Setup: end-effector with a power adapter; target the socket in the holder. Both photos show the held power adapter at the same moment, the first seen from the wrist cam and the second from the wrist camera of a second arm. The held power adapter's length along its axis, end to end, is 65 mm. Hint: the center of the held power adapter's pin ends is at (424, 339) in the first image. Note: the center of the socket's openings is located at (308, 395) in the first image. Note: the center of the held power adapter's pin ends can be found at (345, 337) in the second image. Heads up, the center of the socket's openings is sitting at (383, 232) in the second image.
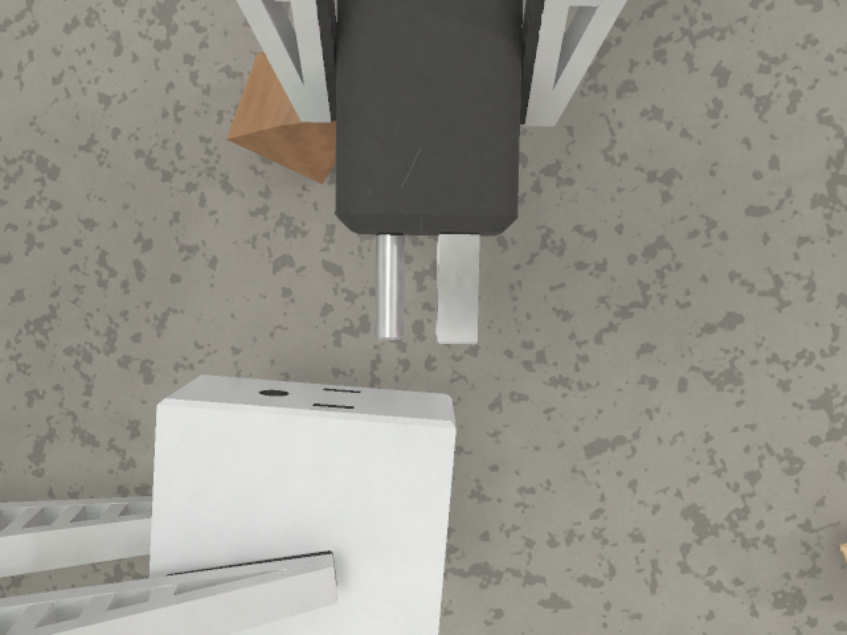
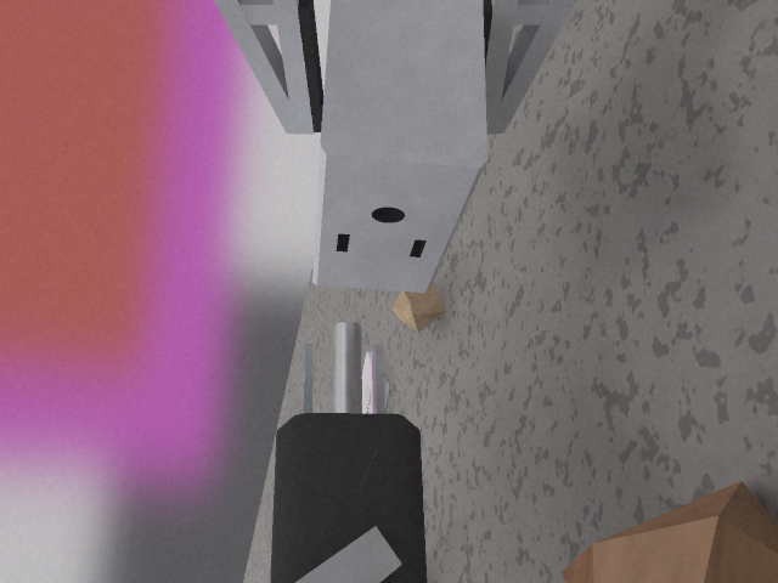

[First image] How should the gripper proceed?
Tilt the power adapter's back end 4 degrees to the right and 3 degrees nearer to the camera, pivoting on its tip. Move the power adapter 19 mm to the left and 6 mm further from the camera. Then push it straight in.
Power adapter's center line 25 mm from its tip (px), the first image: (427, 186)
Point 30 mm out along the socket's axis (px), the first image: (319, 220)
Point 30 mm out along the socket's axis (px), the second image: (378, 414)
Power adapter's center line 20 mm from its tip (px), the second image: (345, 448)
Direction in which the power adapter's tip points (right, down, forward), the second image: [-0.03, -0.90, 0.43]
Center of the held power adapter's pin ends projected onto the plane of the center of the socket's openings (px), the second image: (348, 276)
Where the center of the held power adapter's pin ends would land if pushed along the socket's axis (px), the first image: (418, 410)
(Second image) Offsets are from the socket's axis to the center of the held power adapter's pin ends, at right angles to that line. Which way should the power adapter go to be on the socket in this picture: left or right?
right
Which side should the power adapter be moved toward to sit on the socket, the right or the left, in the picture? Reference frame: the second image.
right
